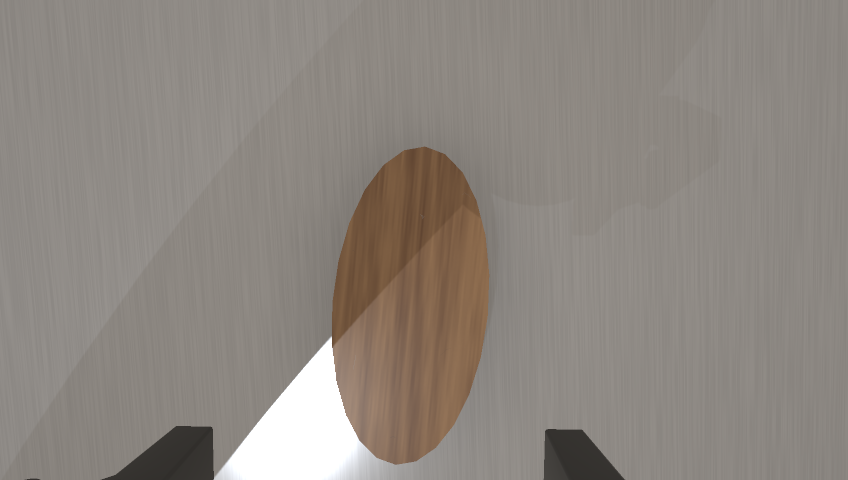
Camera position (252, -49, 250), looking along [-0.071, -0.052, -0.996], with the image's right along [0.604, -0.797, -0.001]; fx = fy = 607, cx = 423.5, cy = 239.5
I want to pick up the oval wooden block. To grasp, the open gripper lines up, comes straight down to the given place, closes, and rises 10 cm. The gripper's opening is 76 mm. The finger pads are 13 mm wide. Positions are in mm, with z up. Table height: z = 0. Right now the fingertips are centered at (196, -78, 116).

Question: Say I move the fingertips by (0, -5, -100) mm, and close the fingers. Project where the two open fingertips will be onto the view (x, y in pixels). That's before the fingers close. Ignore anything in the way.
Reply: (312, 350) and (505, 351)

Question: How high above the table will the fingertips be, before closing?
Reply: 16 mm

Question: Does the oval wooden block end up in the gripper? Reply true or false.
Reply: true

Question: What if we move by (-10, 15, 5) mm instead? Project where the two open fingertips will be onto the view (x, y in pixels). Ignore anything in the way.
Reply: (123, 458) and (467, 461)

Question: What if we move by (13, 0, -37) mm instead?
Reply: (283, 364) and (546, 366)
